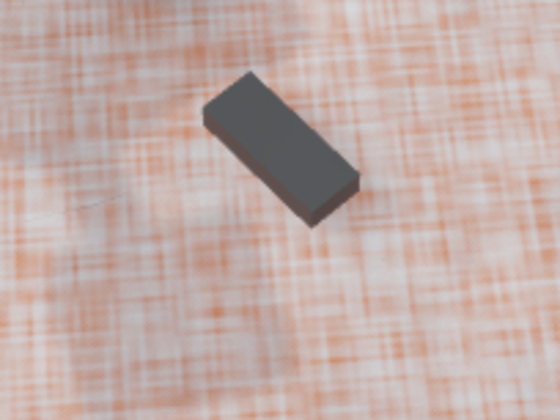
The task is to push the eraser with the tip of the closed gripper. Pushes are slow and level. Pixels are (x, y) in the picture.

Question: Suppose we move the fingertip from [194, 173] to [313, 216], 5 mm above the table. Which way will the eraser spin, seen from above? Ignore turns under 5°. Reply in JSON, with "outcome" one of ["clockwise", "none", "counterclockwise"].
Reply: {"outcome": "counterclockwise"}
